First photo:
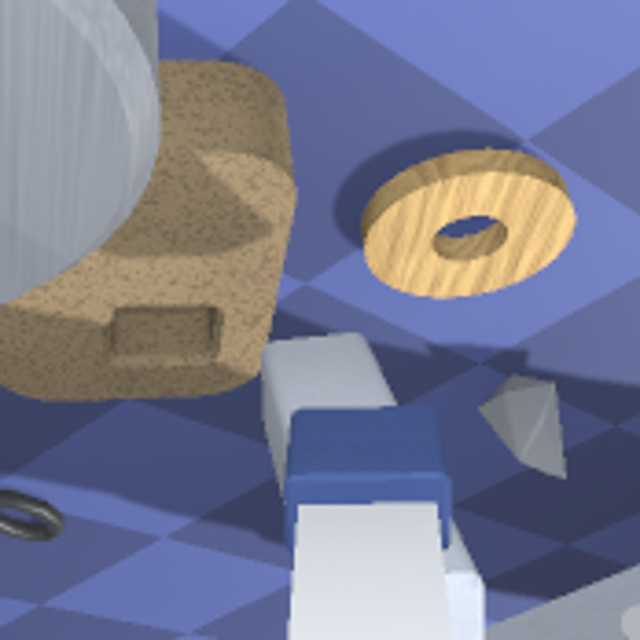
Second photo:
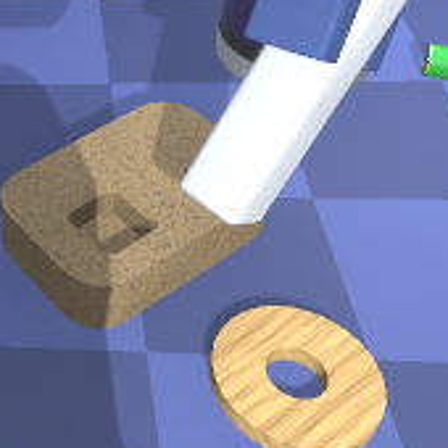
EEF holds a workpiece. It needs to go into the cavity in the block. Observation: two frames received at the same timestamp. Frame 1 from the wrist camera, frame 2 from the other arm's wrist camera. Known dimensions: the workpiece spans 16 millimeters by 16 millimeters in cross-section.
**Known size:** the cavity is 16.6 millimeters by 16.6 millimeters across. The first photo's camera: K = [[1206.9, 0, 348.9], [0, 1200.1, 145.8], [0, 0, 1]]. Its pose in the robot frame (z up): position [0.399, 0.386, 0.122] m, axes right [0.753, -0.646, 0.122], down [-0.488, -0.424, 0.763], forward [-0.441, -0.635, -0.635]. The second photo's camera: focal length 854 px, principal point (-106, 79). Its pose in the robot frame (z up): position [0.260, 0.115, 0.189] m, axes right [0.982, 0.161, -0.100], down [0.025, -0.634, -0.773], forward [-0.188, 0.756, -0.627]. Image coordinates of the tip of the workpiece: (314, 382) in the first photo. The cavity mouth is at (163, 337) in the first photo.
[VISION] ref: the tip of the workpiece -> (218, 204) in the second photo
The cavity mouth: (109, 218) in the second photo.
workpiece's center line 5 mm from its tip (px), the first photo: (320, 398)
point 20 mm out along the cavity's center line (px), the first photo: (166, 449)
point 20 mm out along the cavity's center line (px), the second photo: (114, 163)
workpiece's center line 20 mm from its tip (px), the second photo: (263, 133)
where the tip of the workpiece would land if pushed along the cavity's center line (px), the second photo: (208, 249)
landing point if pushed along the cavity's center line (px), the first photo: (304, 292)

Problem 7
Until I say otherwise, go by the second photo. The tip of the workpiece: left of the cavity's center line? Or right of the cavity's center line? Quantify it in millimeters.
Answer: 25 mm right

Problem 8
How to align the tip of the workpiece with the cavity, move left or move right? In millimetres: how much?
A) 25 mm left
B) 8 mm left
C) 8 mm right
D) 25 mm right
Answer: A

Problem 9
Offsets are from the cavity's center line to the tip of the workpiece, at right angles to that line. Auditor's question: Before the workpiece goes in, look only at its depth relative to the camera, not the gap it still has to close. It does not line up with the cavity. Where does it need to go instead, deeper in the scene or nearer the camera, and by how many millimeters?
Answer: Deeper in the scene, 4 mm

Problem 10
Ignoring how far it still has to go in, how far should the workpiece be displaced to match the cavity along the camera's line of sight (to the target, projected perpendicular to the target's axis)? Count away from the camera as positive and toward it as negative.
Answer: +4 mm

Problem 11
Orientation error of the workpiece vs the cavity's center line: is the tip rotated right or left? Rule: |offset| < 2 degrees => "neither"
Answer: left

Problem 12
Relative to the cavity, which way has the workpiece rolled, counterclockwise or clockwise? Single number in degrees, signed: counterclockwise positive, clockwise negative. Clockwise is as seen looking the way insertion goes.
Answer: 5

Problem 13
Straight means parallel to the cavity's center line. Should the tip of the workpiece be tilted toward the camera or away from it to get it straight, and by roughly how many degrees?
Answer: Away from the camera, 27°
